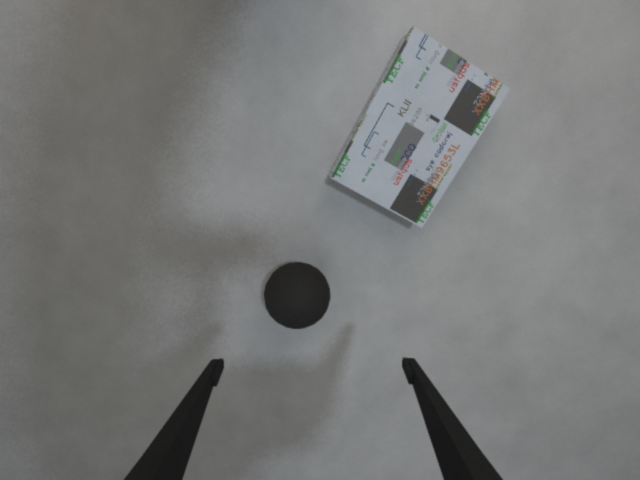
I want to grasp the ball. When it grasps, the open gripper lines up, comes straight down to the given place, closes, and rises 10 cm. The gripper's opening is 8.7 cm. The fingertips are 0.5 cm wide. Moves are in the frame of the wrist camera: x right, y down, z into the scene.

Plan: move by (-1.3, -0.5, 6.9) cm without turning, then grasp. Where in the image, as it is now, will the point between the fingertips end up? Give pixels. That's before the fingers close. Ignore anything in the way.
(295, 320)

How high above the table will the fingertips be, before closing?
3.1 cm

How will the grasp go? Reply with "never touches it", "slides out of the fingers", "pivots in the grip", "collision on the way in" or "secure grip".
slides out of the fingers

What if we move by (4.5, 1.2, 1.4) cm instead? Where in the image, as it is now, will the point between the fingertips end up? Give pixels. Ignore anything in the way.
(398, 376)

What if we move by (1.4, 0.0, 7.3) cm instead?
(334, 325)
